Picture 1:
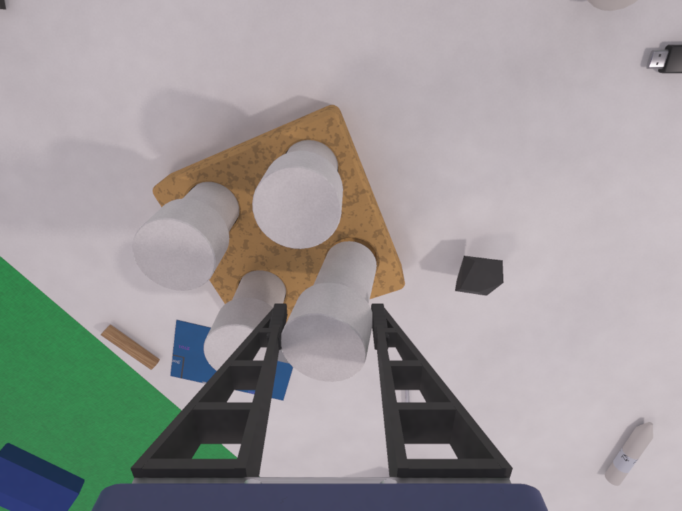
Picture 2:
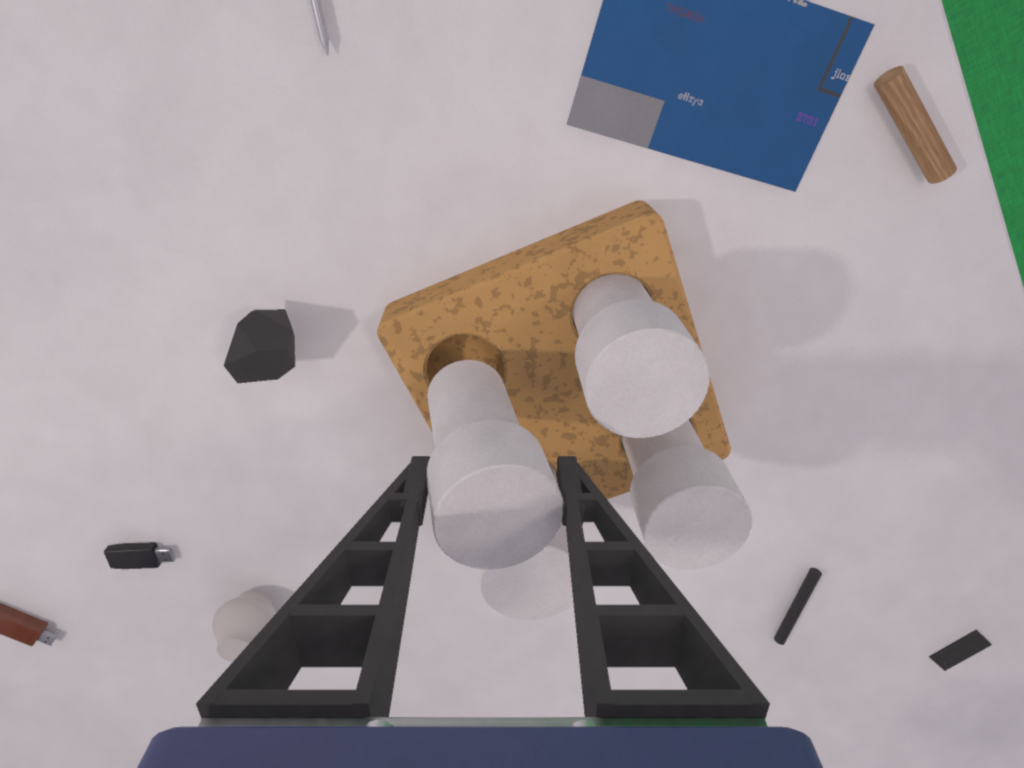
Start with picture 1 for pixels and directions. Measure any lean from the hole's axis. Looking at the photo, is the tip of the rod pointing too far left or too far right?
It's pointing too far right.

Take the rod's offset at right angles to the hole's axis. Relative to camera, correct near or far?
Far
